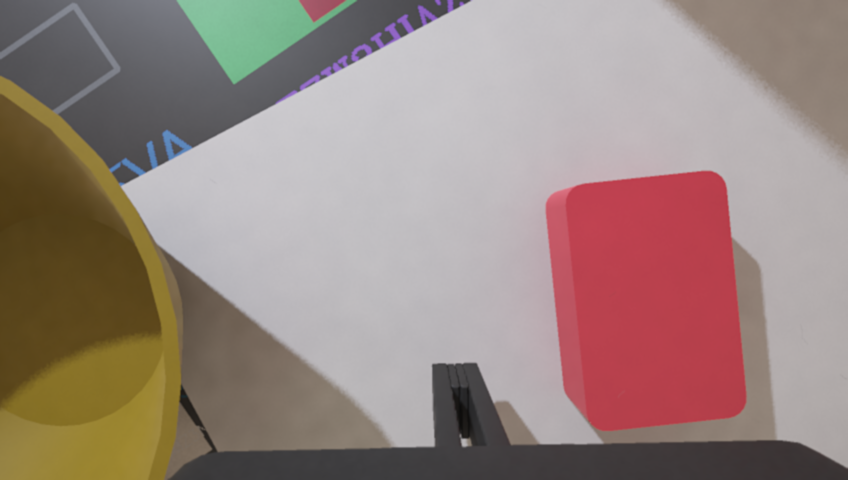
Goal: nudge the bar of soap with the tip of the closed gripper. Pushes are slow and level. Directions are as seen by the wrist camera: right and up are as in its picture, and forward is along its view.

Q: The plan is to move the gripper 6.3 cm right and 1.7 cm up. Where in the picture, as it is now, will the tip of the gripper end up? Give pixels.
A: (641, 336)

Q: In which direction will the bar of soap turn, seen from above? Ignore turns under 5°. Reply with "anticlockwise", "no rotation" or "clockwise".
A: anticlockwise
